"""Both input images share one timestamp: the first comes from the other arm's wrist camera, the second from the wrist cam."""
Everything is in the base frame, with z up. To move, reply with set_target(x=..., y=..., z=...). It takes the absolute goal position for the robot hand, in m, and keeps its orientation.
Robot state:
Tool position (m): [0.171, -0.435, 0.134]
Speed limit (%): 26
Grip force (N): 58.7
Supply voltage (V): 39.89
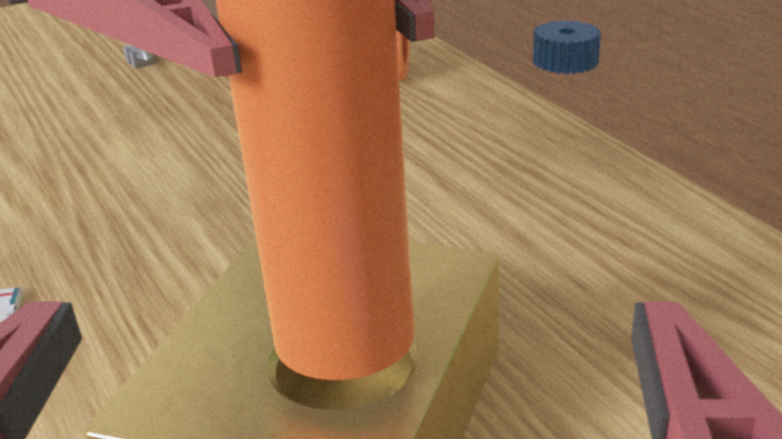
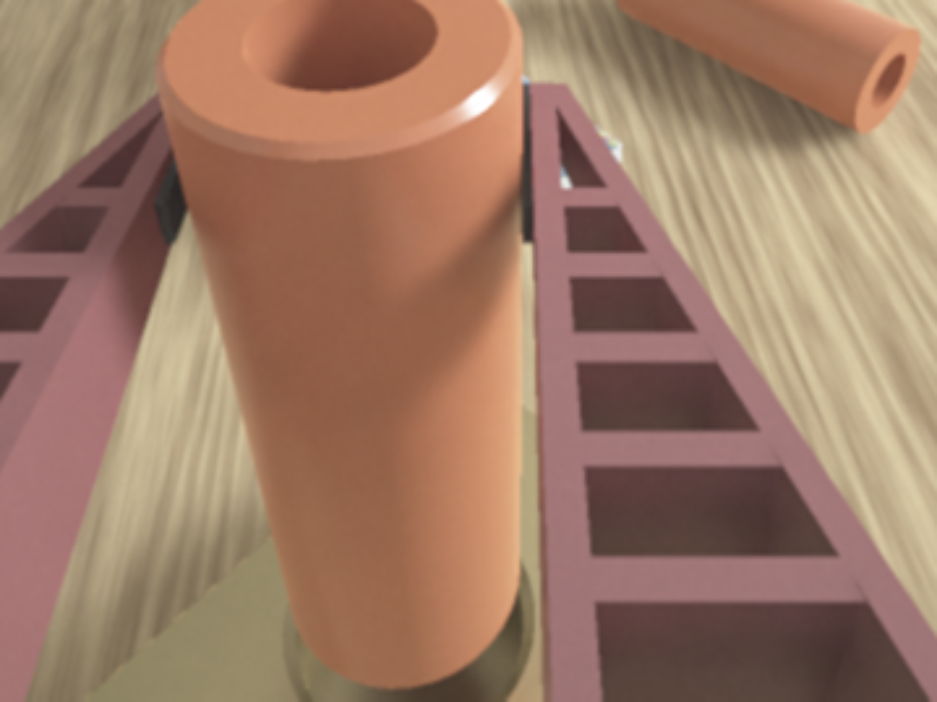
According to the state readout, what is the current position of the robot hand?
[0.171, -0.435, 0.134]
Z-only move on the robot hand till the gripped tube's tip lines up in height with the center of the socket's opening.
set_target(x=0.171, y=-0.435, z=0.124)
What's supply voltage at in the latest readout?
39.89 V
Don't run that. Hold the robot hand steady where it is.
set_target(x=0.171, y=-0.435, z=0.134)
